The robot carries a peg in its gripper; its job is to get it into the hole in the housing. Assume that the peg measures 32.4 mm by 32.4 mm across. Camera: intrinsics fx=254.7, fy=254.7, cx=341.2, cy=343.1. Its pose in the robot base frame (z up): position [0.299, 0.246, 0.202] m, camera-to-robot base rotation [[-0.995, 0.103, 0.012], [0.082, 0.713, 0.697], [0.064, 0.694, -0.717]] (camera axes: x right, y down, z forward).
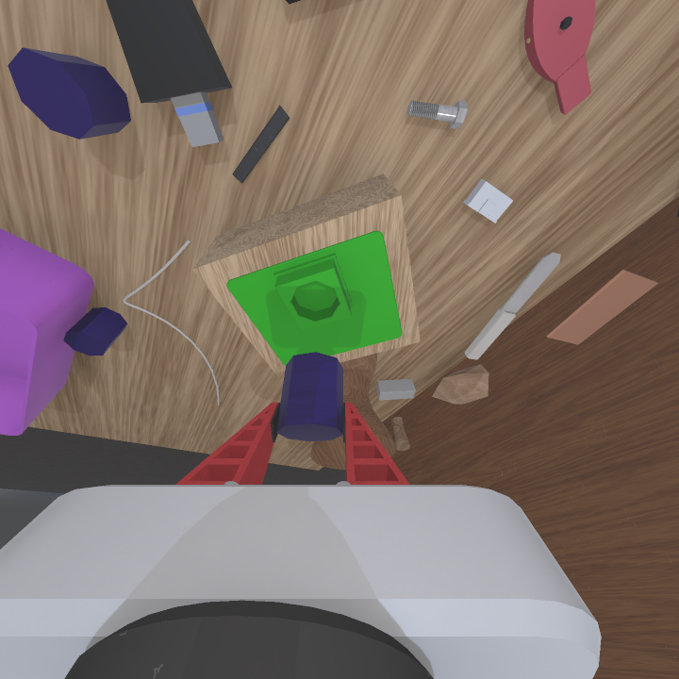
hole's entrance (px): (315, 303)
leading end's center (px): (314, 367)
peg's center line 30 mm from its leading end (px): (311, 415)
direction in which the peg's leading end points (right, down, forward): [0.00, -0.83, 0.56]
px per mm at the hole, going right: 1.4
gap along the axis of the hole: 51.7 mm
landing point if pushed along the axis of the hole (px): (315, 315)
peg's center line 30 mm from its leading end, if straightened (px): (314, 410)

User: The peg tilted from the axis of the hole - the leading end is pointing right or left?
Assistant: right

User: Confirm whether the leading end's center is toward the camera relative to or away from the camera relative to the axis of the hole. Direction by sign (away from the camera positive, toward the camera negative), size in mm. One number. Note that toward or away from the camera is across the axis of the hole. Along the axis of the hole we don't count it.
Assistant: 11.0

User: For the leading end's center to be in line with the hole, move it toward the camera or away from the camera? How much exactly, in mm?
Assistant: toward, 11.0 mm

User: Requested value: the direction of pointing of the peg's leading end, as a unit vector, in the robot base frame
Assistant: [-0.08, -0.20, -0.98]

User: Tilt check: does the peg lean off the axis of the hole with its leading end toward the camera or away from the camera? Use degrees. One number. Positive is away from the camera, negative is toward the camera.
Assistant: -12

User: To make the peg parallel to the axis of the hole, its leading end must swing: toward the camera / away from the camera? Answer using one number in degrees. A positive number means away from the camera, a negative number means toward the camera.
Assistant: 12

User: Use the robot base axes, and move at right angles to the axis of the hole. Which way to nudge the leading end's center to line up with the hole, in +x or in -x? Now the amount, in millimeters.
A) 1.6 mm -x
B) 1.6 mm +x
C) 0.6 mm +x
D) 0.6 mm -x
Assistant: A

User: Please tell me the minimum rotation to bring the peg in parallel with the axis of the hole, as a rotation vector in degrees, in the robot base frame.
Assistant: [12, -5, 0]

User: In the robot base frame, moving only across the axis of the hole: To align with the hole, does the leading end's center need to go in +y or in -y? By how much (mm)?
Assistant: -y, 10.9 mm
